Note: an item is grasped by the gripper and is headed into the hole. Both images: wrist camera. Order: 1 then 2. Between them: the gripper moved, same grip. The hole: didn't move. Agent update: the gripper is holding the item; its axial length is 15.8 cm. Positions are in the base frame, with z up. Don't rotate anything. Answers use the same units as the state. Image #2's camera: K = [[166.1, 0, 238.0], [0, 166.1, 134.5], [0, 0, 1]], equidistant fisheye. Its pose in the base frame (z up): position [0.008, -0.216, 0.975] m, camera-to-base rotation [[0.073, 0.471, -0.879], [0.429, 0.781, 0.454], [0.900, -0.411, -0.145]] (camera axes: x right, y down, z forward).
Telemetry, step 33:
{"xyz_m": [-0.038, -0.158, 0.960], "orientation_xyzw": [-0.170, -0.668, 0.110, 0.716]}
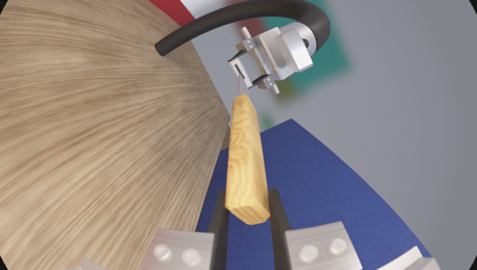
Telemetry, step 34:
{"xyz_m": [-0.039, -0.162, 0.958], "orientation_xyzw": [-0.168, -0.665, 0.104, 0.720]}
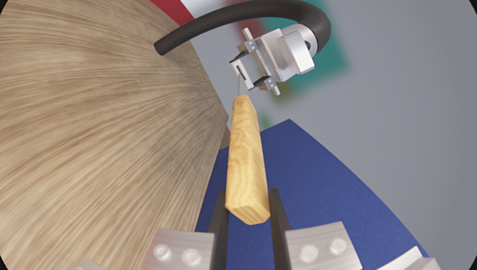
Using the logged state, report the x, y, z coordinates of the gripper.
[-0.039, -0.162, 0.958]
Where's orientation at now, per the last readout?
[-0.168, -0.665, 0.104, 0.720]
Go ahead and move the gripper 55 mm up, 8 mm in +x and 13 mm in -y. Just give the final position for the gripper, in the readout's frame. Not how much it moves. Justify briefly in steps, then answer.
Now at [-0.039, -0.162, 0.958]
Move by [0.008, -0.013, 0.055]
x: -0.039 + 0.008 = -0.031
y: -0.162 - 0.013 = -0.175
z: 0.958 + 0.055 = 1.013
So: [-0.031, -0.175, 1.013]
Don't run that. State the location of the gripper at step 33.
[-0.038, -0.158, 0.960]
